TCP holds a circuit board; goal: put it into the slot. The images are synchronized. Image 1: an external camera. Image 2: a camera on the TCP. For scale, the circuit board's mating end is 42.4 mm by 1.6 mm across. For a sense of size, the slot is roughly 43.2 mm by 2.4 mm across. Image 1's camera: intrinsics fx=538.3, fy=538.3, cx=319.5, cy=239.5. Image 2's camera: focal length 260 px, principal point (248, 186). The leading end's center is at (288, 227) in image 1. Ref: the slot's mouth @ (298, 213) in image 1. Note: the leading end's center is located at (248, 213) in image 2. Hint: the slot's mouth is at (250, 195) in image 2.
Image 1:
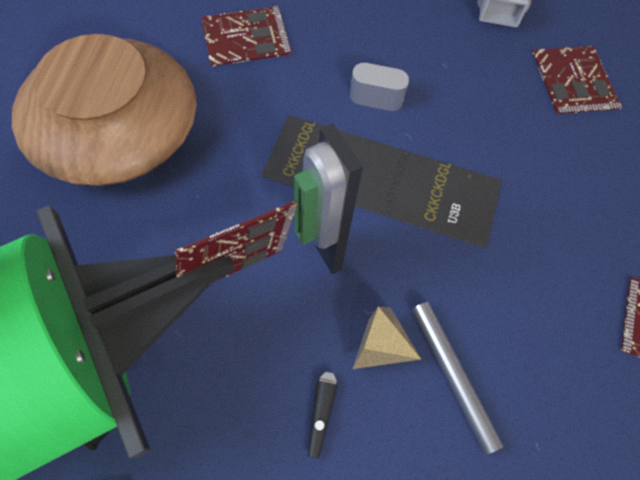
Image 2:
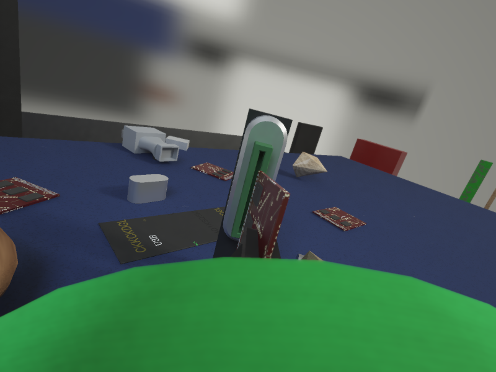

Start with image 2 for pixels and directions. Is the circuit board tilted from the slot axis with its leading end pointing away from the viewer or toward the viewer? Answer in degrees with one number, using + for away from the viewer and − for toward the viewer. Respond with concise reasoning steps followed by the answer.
Leading end at (248, 213)
30 mm back along its center line: (255, 237)
If it were straight, that would be at (247, 249)
The difference has a component of 11.6 px toward the viewer
At about 2.43 px/mm, that's 11.6 / 2.43 = 4.8 mm
Its rear end leans asin(4.8 / 30) = 9° that way, so its leading end points away from the viewer
So: 9
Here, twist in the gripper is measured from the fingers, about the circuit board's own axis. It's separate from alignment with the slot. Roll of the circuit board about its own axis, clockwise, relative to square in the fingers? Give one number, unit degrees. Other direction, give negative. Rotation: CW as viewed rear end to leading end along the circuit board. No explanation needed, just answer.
0
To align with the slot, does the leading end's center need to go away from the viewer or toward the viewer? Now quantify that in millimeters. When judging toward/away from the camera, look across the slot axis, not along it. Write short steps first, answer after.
Image 2: leading end at (248, 213), slot at (250, 195)
Image 1: leading end at (288, 227), slot at (298, 213)
Let g be the gap along the axis, d the offset away from image 2's camera, and s the offset to the right in image 2
s ≈ -1.4 mm
In image 2 it looks 8.8 mm out along the axis: 0.36 g + 0.93 d + 0.01 s = 8.8
In image 1 it looks 6.6 mm out along the axis: 0.97 g + 0.17 d - 0.15 s = 6.6
Solving: g = 5.3 mm, d = 7.4 mm
So: 7.4 mm toward
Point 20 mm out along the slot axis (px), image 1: (256, 233)
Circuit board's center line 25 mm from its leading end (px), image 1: (237, 250)
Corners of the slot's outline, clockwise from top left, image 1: (297, 185), (300, 189), (299, 237), (297, 233)
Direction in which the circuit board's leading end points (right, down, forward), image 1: [0.83, -0.38, 0.41]
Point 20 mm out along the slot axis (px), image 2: (251, 212)
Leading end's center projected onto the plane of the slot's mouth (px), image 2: (248, 209)
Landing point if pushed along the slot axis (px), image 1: (299, 222)
